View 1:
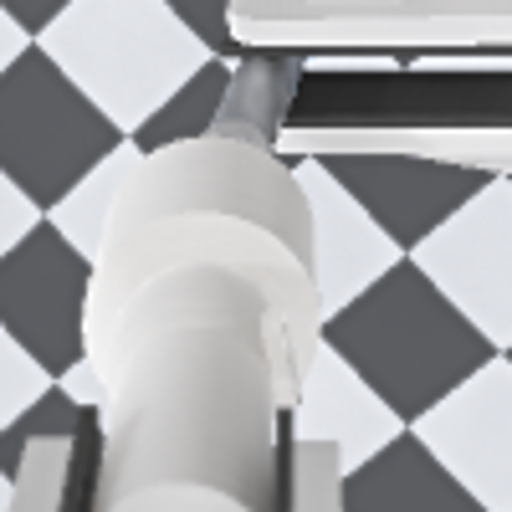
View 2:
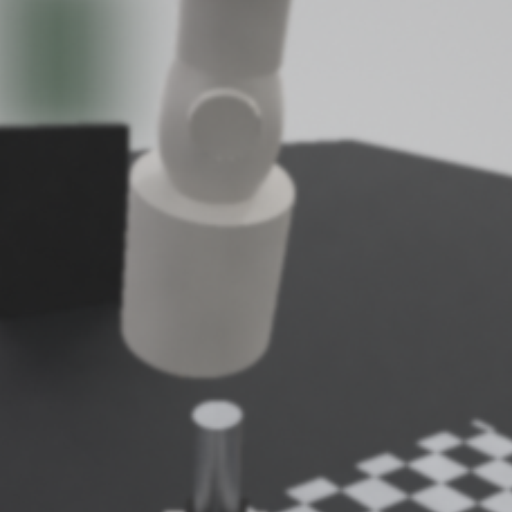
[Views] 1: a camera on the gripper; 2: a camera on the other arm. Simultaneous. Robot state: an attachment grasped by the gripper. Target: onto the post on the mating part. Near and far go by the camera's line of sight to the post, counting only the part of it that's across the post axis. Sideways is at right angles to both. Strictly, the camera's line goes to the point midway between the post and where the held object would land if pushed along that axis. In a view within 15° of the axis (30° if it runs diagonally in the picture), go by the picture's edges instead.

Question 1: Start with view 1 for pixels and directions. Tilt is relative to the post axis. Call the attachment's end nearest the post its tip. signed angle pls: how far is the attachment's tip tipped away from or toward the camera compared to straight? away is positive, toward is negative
+10°
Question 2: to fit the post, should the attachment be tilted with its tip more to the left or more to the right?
right
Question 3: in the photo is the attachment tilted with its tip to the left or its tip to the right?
left
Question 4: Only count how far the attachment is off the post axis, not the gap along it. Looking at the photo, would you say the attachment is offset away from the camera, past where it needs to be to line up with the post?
Yes
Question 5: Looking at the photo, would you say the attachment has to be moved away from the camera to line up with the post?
No
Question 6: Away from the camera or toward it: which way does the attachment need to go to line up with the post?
toward
